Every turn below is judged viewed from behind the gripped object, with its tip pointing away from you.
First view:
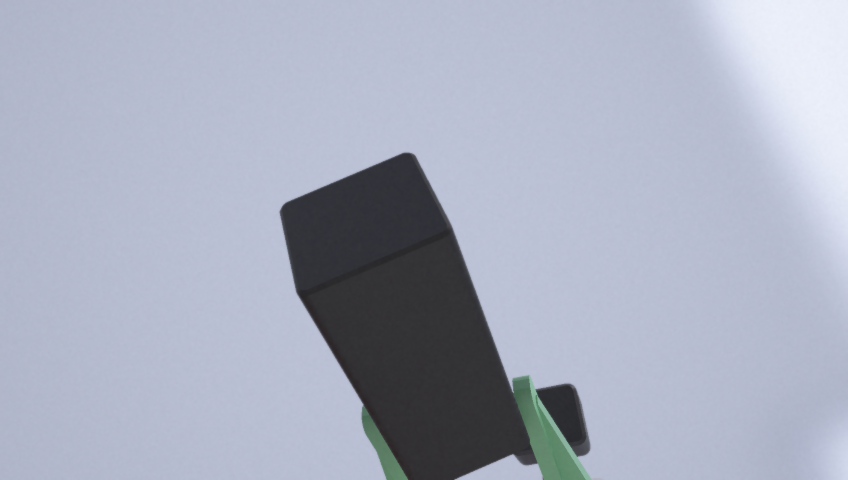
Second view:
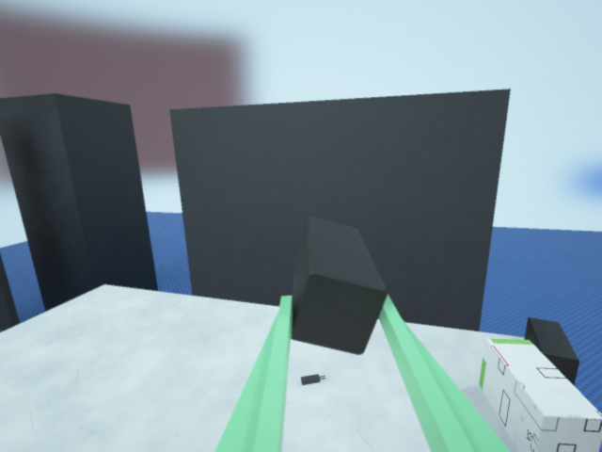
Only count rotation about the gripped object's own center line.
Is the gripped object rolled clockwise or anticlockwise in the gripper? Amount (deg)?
Clockwise, 17°
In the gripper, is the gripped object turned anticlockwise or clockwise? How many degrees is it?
Clockwise, 17°
